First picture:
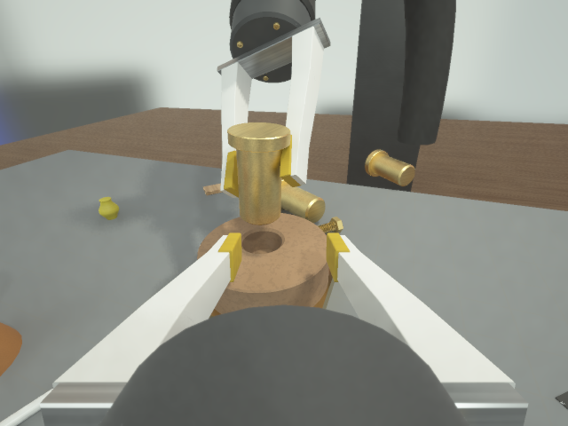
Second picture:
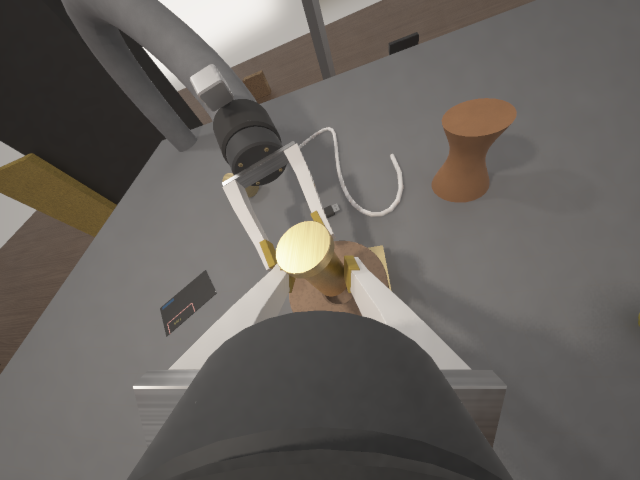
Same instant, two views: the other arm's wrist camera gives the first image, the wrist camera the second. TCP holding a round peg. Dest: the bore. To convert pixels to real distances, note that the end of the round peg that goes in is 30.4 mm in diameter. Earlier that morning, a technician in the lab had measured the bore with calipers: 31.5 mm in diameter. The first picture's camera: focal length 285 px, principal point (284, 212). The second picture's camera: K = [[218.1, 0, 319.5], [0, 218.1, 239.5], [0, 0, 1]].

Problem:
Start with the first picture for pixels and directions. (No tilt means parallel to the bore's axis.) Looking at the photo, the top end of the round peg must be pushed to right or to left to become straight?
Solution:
left

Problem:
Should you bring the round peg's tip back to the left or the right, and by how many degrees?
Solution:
The right, 4°

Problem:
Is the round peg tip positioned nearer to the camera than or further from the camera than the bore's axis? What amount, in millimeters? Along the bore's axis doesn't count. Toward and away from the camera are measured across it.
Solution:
further, 1 mm
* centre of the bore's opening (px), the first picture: (262, 239)
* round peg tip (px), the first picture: (260, 215)
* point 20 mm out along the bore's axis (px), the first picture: (260, 217)
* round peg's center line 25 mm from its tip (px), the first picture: (259, 185)
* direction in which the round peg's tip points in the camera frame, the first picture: [-0.03, 0.86, 0.51]
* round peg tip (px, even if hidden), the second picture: (333, 280)
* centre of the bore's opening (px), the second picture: (338, 287)
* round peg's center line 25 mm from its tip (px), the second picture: (323, 268)
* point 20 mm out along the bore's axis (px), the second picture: (333, 279)
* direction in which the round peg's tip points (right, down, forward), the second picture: [0.38, 0.50, 0.78]
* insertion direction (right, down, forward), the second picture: [0.31, 0.52, 0.79]
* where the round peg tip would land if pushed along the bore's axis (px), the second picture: (339, 288)
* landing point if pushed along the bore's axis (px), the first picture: (262, 239)
